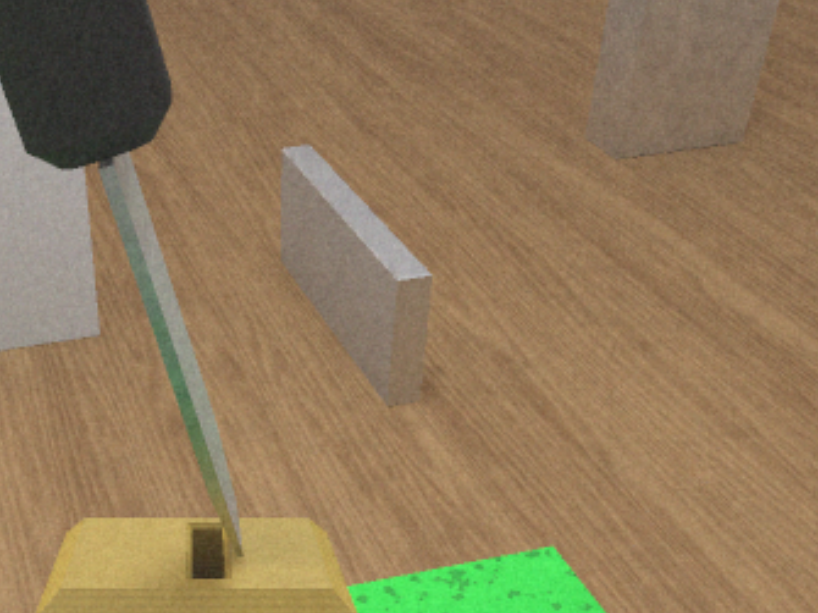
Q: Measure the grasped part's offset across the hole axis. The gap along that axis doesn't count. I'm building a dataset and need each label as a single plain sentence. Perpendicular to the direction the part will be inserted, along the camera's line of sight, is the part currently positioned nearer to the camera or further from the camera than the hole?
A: It is positioned further from the camera.
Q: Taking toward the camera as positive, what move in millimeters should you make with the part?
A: 1.6 mm
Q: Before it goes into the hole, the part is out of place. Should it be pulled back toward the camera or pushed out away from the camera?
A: Pulled back
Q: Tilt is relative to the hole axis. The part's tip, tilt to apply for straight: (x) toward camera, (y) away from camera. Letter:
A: x
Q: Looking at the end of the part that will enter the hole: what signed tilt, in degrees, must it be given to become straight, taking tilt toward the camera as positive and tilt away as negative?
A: 16°
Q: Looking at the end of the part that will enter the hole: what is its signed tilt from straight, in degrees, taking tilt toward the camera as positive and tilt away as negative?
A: -16°
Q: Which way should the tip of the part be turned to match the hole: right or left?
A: Left
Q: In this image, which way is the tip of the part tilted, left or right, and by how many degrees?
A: Right, 16 degrees
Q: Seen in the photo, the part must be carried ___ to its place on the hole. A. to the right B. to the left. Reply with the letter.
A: B
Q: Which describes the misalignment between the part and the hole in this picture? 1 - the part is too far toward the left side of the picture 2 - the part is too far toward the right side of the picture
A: 2
